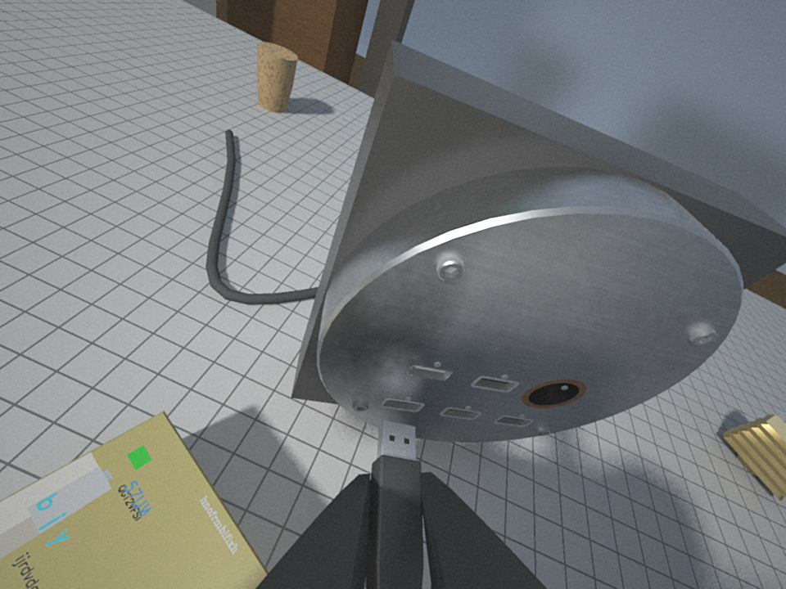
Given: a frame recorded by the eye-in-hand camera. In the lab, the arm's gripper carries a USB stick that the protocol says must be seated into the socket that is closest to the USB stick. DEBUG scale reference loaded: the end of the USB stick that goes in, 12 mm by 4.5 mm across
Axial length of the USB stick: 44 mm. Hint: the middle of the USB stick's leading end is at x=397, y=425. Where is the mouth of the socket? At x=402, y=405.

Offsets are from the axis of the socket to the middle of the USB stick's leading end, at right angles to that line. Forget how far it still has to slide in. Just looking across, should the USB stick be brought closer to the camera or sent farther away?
closer

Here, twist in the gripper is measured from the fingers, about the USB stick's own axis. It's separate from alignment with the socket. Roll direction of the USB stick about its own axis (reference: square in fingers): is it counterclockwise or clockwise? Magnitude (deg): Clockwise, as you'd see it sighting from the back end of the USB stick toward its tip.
24° clockwise

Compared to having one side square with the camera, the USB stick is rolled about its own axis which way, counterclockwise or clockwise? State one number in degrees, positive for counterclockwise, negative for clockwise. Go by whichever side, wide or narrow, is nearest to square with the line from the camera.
-23

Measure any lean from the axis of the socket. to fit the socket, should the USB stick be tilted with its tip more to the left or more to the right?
left

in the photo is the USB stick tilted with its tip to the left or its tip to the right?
right

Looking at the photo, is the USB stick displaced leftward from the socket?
Yes
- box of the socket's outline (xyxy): [382, 399, 421, 410]
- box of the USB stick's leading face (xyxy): [378, 419, 415, 431]
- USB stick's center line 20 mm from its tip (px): x=395, y=489
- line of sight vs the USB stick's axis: 66°
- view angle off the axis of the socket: 65°
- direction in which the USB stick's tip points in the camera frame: [0.03, -0.71, 0.70]
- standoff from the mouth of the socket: 4.7 mm
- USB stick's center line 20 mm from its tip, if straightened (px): x=399, y=490
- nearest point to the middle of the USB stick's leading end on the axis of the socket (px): x=402, y=418
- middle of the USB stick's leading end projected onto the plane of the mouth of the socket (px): x=396, y=412
